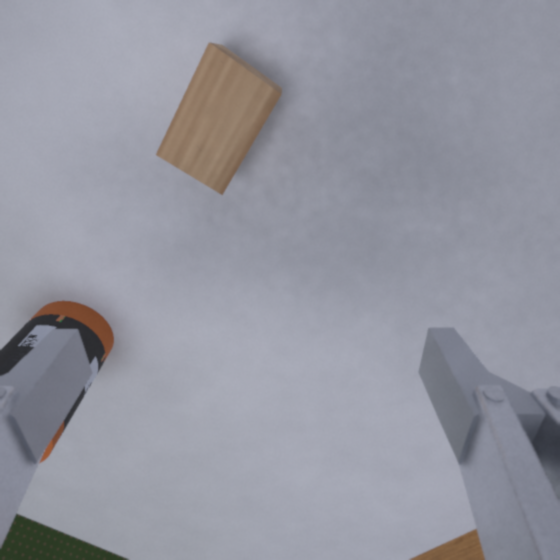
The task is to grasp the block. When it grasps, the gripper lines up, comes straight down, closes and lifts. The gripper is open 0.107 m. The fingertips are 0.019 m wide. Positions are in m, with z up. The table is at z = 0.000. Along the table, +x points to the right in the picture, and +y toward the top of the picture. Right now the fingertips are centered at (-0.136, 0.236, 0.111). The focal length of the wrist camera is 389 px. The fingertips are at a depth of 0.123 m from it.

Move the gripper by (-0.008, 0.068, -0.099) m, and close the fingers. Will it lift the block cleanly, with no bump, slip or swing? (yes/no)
yes

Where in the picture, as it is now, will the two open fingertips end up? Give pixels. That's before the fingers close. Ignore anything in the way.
(127, 92) and (364, 89)

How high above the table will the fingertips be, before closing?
0.012 m

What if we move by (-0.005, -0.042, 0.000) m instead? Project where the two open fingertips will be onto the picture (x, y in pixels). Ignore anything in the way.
(101, 440) and (389, 440)

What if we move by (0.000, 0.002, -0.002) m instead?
(86, 342) and (422, 341)

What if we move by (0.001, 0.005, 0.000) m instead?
(84, 341) and (428, 340)
